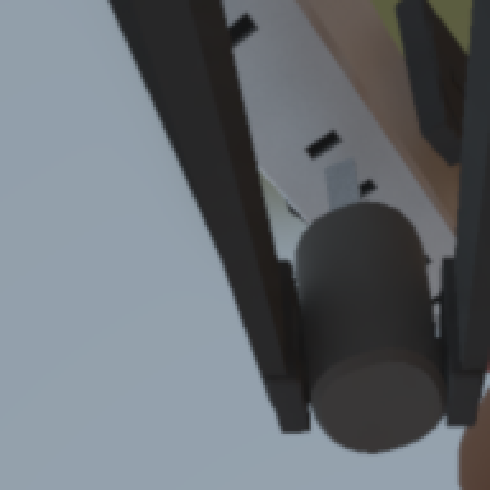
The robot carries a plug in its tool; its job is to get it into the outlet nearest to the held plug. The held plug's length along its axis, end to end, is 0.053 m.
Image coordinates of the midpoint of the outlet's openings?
[342, 169]
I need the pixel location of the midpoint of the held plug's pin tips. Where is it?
[351, 196]
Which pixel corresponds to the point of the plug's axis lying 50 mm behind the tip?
[379, 396]
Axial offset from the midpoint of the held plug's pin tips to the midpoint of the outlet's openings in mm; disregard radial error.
6.8 mm
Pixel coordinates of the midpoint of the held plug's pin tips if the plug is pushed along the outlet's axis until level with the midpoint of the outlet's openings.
[349, 165]
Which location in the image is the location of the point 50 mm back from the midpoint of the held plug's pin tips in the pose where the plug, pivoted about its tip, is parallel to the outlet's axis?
[367, 428]
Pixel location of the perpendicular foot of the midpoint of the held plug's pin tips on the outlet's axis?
[344, 200]
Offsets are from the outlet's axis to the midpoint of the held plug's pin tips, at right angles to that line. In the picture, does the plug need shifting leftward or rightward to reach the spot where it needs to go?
It needs shifting leftward.
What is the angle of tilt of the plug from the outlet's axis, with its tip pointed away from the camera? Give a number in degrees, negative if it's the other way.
11
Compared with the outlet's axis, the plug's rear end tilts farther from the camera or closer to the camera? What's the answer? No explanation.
closer
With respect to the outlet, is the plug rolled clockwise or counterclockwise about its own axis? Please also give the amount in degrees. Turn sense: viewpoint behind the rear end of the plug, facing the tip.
clockwise, 15 deg
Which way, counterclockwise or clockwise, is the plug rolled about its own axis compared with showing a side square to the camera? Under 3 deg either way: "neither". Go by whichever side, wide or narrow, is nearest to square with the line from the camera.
counterclockwise
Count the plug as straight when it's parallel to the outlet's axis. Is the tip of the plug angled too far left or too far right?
Too far left
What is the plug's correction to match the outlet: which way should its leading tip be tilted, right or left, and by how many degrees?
Right, 3 degrees
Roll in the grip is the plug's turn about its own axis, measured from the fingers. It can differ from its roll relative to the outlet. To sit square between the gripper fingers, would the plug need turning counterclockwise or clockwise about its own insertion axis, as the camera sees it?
Clockwise
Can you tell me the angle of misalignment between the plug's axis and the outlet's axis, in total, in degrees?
11 deg
